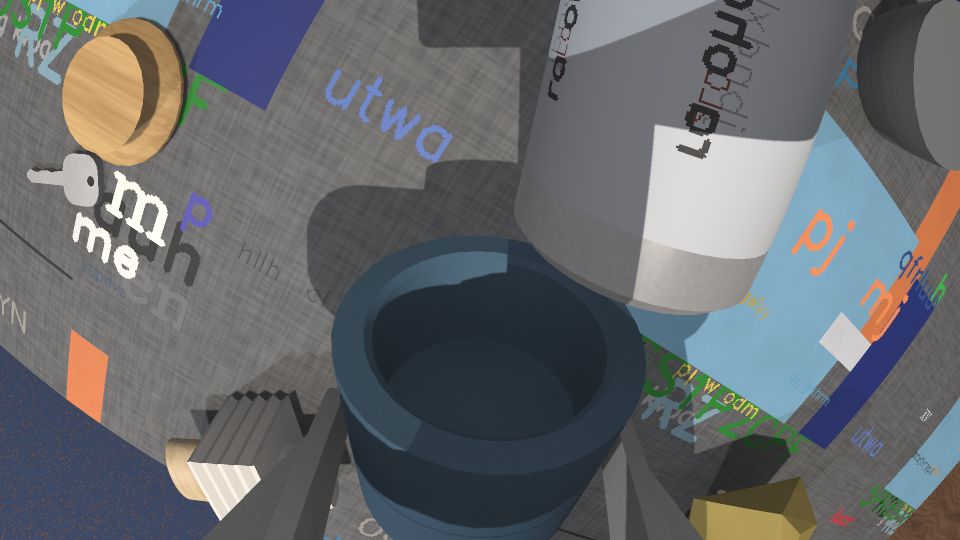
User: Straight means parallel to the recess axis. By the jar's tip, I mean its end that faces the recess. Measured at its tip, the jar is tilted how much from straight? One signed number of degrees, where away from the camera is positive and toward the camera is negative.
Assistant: -9°
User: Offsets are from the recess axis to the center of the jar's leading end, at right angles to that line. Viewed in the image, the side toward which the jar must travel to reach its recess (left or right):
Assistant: Left
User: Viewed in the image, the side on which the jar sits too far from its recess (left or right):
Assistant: Right
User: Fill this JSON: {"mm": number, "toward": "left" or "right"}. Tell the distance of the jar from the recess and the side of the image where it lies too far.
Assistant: {"mm": 16.6, "toward": "right"}
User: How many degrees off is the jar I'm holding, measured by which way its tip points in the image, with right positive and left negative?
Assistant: -2°
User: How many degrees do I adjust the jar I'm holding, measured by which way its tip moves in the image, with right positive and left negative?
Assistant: 2°
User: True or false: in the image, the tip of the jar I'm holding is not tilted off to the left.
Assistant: False
